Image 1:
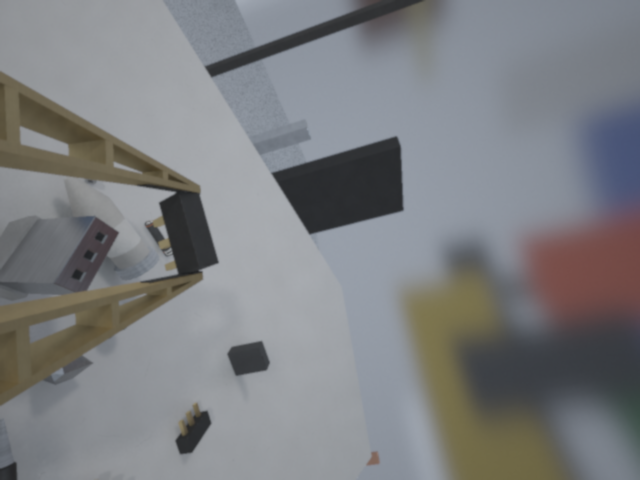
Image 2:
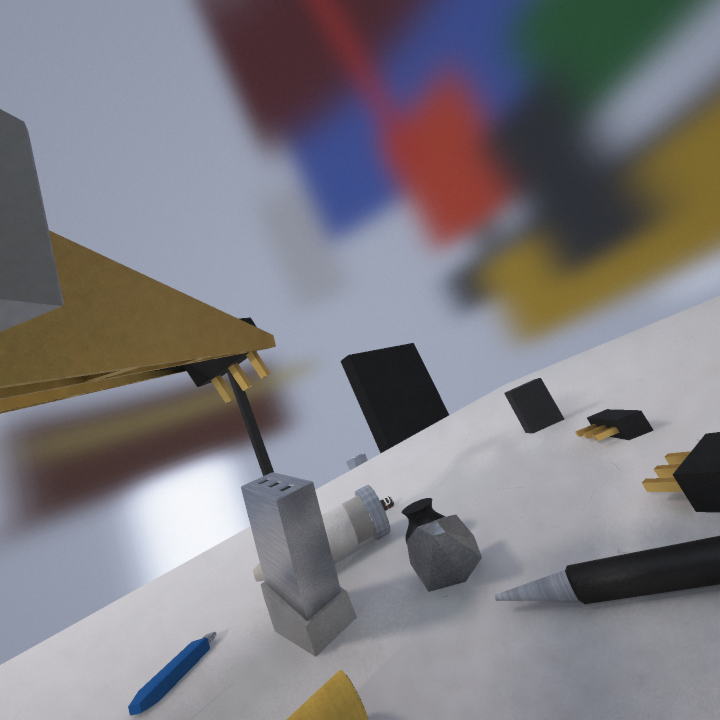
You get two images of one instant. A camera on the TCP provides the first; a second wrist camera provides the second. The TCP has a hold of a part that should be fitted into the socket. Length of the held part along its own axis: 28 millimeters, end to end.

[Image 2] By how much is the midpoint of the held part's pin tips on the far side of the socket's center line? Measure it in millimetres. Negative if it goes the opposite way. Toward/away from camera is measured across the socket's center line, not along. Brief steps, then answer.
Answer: Image 2: leading end at (247, 388), socket at (274, 483)
Image 1: leading end at (162, 245), socket at (90, 255)
Let g be the gap along the axis, d the offset away from image 2's camera, and s the offset to the right in image 2
s ≈ -0.9 mm
In image 2 it looks 45.9 mm out along the axis: 0.96 g + 0.27 d = 45.9
In image 1 it looks -4.7 mm across the axis (down is positive): -0.64 d + 0.76 s = -4.7
Solving: g = 46.0 mm, d = 6.3 mm
Final answer: 6.3
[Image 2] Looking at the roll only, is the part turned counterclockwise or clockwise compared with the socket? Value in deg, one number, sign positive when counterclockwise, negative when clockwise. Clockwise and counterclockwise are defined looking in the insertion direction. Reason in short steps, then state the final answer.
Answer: Across its leading end, its midline runs from (228, 402) to (268, 374)
Matched to the socket, that would run from (240, 395) to (256, 380)
So it's rolled about 33° counterclockwise
Final answer: 33
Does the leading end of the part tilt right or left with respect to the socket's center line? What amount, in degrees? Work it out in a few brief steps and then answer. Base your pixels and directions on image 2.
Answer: Leading end at (247, 388)
10 mm back along its center line: (236, 371)
If it were straight, that would be at (242, 368)
The difference has a component of 6.8 px left
At about 2.21 px/mm, that's 6.8 / 2.21 = 3.1 mm
Its rear end leans asin(3.1 / 10) = 18° that way, so its leading end points right
Final answer: Right, 18°
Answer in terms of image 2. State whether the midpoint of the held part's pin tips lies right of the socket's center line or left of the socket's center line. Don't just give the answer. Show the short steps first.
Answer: Leading end at (247, 388), socket at (274, 483)
Gap along the axis ≈ 45.9 mm
Pushed straight in, it lands at (271, 481)
Its miss has a component of 2.0 px left
Scale that way ≈ 2.27 px/mm
Offset = 2.0 / 2.27 = 0.9 mm
Final answer: Left
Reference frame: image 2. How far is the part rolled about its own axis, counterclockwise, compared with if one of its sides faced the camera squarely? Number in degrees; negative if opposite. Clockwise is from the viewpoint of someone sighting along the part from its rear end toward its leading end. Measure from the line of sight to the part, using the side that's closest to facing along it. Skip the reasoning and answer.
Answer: -35
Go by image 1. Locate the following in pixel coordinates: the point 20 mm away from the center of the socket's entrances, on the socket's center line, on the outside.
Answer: (117, 254)
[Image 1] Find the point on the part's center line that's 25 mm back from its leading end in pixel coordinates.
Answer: (195, 230)
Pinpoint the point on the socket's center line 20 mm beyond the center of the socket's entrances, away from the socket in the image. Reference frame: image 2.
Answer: (263, 441)
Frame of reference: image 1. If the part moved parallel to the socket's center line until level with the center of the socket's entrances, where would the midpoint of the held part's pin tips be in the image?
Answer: (97, 246)
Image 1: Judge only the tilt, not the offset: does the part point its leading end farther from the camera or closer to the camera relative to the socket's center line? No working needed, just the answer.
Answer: Farther
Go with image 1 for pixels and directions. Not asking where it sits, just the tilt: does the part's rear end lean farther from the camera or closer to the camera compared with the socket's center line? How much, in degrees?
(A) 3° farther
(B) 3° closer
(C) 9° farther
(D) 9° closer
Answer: D
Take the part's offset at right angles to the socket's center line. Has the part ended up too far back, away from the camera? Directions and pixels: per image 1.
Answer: Yes
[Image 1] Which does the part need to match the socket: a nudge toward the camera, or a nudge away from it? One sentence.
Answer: It needs a nudge toward the camera.
